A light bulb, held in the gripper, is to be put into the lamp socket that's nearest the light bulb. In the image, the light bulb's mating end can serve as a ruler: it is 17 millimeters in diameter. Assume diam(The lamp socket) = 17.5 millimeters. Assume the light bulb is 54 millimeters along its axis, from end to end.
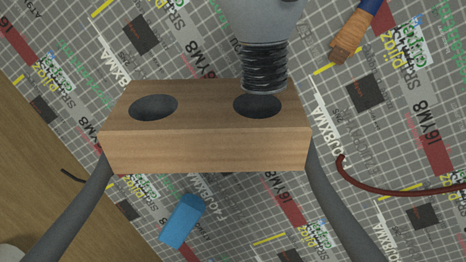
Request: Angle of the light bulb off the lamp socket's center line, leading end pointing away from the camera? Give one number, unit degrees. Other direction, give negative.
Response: -9

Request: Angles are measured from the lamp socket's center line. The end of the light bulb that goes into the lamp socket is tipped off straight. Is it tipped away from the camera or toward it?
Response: toward

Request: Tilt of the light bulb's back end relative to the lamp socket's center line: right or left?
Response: left

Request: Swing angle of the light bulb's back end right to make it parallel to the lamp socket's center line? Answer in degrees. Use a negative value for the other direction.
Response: 4

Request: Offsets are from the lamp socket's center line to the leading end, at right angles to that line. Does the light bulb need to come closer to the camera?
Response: Yes.
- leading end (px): (263, 87)
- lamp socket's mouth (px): (257, 104)
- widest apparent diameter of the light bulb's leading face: 43 px
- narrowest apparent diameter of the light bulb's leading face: 15 px
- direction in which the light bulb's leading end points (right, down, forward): [0.07, 0.87, 0.49]
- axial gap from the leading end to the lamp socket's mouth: 5 mm
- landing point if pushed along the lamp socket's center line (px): (262, 98)
